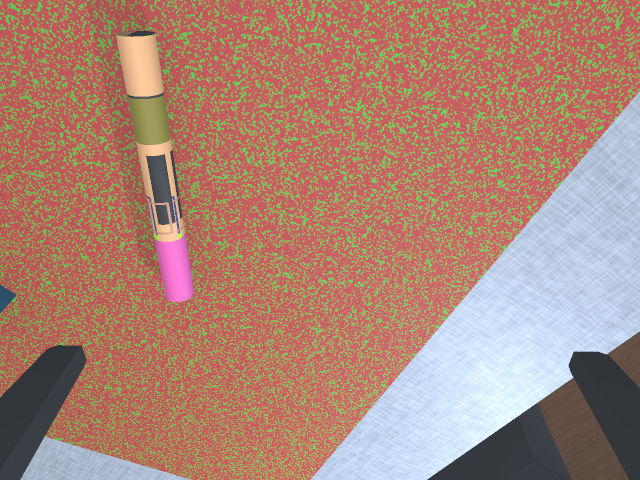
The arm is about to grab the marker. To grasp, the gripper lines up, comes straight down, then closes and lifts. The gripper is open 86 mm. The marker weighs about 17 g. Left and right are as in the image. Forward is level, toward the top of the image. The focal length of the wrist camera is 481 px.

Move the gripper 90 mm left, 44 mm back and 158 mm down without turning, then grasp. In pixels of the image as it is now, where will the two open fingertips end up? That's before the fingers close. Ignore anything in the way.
[66, 188] and [235, 189]

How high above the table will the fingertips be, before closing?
8 mm

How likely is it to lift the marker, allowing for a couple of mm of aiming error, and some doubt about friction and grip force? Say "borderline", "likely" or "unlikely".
likely

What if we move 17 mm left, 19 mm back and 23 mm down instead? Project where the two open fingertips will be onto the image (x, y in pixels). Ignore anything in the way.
[75, 339] and [436, 343]

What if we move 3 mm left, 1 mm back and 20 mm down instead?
[109, 287] and [513, 292]
